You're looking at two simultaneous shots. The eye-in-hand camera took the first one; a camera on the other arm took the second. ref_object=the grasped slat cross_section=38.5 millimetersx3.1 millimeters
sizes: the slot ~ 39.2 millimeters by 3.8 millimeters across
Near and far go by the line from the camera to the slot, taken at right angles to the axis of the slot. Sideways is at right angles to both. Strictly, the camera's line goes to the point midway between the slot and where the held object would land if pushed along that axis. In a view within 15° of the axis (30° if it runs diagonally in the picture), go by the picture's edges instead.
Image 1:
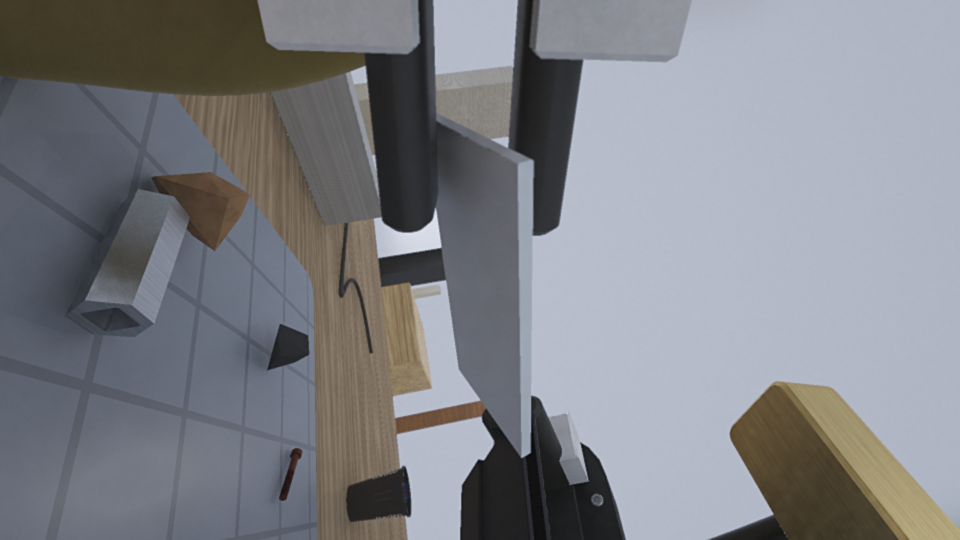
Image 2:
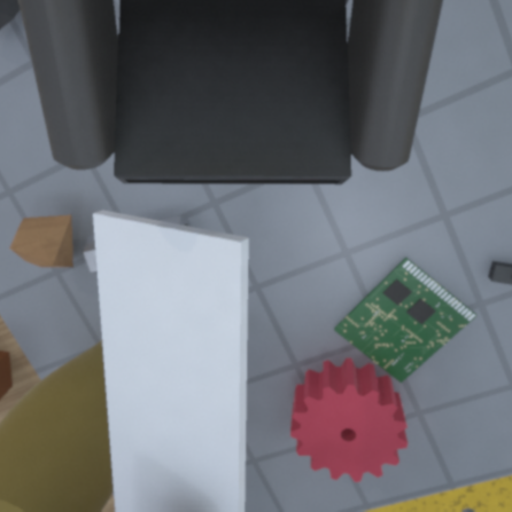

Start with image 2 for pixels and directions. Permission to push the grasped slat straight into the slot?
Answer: Not yet. Tilt the grasped slat's tail end 23 degrees to the near side, pivoting on its tip. Turn it 30 degrees clockwise, as seen from its tail end. Move the grasped slat 13 mm right and 17 mm to the near side. Then guide it straight in.
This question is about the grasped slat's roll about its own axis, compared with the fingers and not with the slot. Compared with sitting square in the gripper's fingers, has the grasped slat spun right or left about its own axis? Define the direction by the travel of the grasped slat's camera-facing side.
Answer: left
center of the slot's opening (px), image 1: x=532, y=470
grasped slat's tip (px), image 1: x=491, y=407
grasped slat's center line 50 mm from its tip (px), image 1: x=480, y=282
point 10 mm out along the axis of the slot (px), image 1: x=546, y=453
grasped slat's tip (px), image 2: x=165, y=224
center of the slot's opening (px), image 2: x=233, y=181
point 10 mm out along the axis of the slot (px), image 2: x=233, y=235
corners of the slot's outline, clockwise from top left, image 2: x=124, y=179, x=341, y=180, x=337, y=183, x=128, y=183
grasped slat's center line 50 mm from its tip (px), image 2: x=172, y=422
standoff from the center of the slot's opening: 7 mm
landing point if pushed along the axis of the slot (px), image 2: x=166, y=194
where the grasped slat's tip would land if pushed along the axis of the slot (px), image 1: x=484, y=418
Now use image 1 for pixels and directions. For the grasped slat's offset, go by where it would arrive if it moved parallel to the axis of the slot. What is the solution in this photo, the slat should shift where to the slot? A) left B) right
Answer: B
